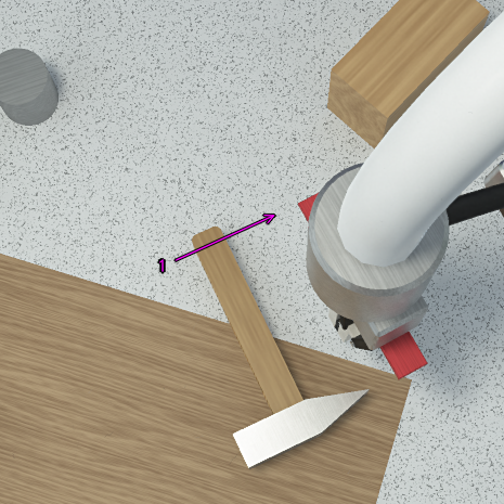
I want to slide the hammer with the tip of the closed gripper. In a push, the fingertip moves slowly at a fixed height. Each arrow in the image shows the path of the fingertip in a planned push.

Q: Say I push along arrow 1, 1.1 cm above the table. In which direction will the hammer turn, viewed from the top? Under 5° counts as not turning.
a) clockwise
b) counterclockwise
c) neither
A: a
